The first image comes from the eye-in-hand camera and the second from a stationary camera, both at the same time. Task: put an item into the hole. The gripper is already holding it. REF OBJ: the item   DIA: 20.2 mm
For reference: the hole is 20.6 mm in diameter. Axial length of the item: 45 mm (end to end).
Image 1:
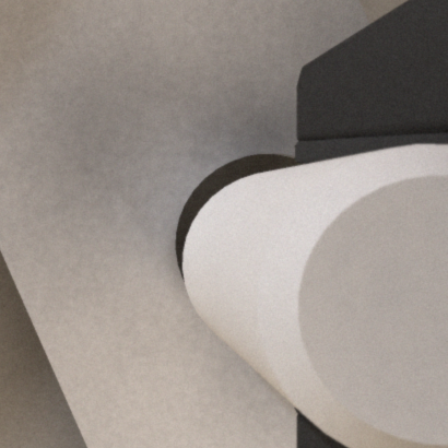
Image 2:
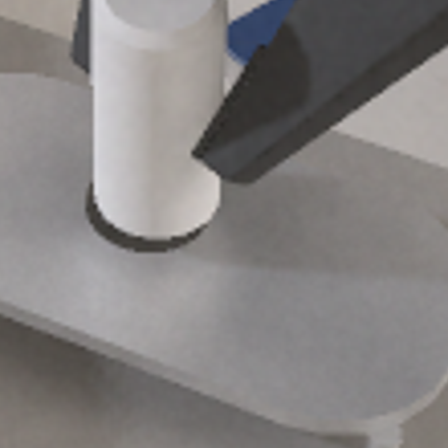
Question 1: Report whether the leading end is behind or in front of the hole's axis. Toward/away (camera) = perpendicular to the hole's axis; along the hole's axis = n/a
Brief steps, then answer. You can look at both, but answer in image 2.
Image 2: leading end at (157, 199), hole at (148, 204)
Image 1: leading end at (275, 263), hole at (269, 244)
Let g be the gap along the axis, d the offset away from image 2's camera, and s the offset to the right in image 2
s ≈ 1.4 mm
In image 2 it looks 0.8 mm out along the axis: 0.65 g + 0.76 d = 0.8
In image 1 it looks 1.7 mm across the axis (down is positive): -0.92 d + 0.39 s = 1.7
Solving: g = 2.7 mm, d = -1.3 mm
Answer: in front
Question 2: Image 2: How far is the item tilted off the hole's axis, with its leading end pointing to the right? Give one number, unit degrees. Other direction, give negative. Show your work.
Leading end at (157, 199)
30 mm back along its center line: (158, 66)
If it were straight, that would be at (164, 70)
The difference has a component of 5.7 px to the left
At about 6.6 px/mm, that's 5.7 / 6.6 = 0.9 mm
Its tail end leans asin(0.9 / 30) = 2° that way, so its leading end points to the right
Answer: 2
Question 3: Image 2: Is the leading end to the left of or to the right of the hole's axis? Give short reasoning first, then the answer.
Leading end at (157, 199), hole at (148, 204)
Gap along the axis ≈ 2.7 mm
Pushed straight in, it lands at (156, 210)
Its miss has a component of 8.6 px to the right
Scale that way ≈ 6.17 px/mm
Offset = 8.6 / 6.17 = 1.4 mm
Answer: right
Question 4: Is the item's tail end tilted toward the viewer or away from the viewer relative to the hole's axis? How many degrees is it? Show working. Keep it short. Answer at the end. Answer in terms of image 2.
Leading end at (157, 199)
30 mm back along its center line: (158, 66)
If it were straight, that would be at (164, 70)
The difference has a component of 4.2 px away from the viewer
At about 4.71 px/mm, that's 4.2 / 4.71 = 0.9 mm
Its tail end leans asin(0.9 / 30) = 2° that way, so its leading end points toward the viewer
Answer: 2° away
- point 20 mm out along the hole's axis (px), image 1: (316, 262)
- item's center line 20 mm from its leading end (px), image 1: (325, 277)
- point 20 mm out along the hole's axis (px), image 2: (152, 121)
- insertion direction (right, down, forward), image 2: [0.03, 0.69, 0.72]
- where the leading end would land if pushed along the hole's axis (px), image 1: (269, 260)
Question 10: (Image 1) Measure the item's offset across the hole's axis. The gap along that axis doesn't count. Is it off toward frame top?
No
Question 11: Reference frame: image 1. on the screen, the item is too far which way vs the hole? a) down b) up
a
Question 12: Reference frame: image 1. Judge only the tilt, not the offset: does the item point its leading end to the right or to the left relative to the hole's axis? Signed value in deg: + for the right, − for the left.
0
